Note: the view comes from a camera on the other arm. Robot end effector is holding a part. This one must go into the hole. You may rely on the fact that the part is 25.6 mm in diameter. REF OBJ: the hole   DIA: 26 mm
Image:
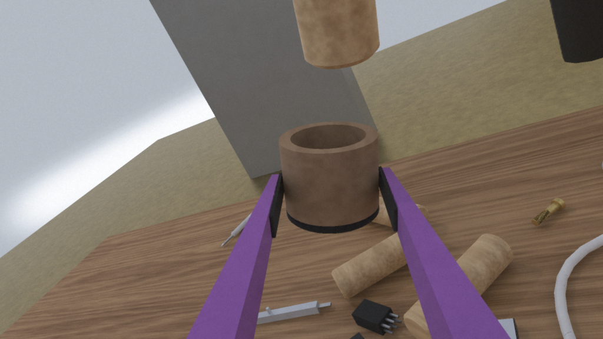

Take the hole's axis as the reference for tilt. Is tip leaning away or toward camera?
away
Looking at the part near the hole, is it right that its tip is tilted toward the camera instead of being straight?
No
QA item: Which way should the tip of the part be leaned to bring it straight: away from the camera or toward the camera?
The tip should be leaned 13.2° toward the camera.
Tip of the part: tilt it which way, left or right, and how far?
6.2° to the left
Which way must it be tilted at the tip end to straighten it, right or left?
left
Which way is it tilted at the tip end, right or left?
right
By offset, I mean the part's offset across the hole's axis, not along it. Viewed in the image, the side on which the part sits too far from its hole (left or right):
Right
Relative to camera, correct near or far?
Near
